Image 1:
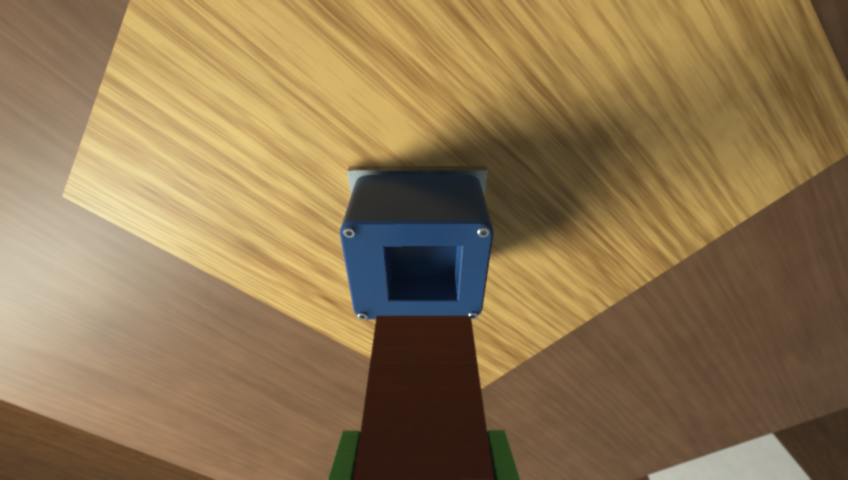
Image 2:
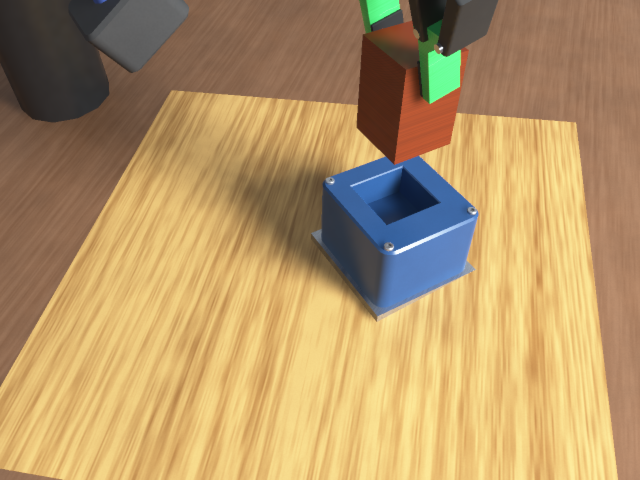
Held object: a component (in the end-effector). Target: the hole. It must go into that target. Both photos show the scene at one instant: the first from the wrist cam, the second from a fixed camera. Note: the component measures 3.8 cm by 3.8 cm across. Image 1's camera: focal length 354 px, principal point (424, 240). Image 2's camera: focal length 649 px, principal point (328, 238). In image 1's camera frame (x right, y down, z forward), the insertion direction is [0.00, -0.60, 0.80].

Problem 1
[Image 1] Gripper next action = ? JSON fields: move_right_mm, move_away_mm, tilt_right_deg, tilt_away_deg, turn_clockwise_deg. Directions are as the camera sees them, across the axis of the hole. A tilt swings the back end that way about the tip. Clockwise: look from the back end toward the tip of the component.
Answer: {"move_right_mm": -0.1, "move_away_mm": 0.0, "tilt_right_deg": 0, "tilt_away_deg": 0, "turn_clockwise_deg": 0}
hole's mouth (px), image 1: (423, 275)
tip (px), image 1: (423, 344)
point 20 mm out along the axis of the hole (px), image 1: (423, 303)
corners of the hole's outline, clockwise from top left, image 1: (384, 247), (461, 246), (457, 300), (389, 300)
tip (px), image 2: (402, 135)
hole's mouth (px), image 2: (395, 194)
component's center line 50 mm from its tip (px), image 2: (413, 56)
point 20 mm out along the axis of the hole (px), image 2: (398, 168)
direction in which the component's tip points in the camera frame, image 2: [-0.03, 0.69, 0.72]
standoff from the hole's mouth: 44.0 mm
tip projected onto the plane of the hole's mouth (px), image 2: (394, 193)
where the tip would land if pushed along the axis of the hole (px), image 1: (423, 275)
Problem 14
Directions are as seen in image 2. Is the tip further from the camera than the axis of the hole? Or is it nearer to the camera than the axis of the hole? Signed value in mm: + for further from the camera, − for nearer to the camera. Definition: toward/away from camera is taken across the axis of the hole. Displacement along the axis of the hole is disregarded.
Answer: +0.1
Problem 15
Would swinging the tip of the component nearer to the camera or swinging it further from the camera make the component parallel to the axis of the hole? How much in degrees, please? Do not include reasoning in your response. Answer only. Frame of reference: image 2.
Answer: 0°
